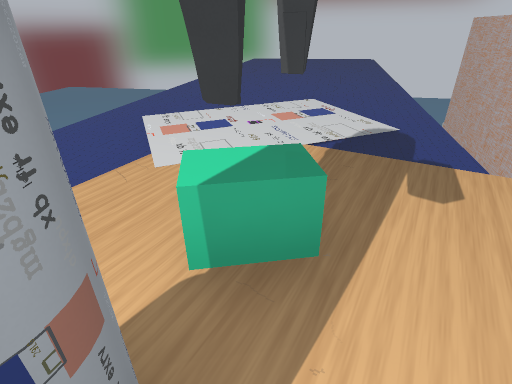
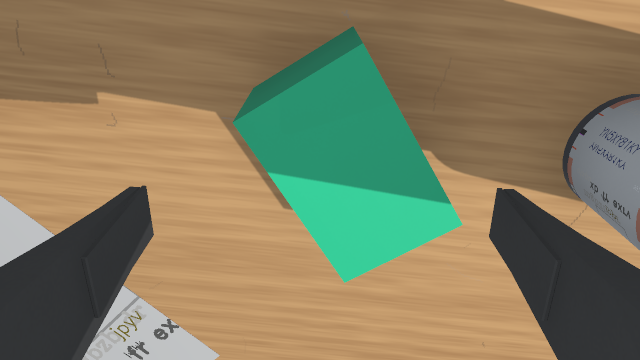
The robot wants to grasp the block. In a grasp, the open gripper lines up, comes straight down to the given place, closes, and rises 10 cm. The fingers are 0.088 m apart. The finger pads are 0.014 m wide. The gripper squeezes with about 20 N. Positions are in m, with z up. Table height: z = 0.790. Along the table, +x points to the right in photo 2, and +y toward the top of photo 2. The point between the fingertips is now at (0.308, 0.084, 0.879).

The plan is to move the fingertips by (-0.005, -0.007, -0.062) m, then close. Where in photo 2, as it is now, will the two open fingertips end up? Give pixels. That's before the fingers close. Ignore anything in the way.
(192, 152) and (422, 154)

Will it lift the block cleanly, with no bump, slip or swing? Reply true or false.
false

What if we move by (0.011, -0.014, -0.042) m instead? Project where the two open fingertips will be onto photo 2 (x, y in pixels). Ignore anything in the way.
(227, 192) and (478, 193)

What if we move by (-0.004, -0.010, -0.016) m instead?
(160, 215) and (457, 217)

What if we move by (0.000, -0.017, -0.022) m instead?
(181, 225) and (461, 227)
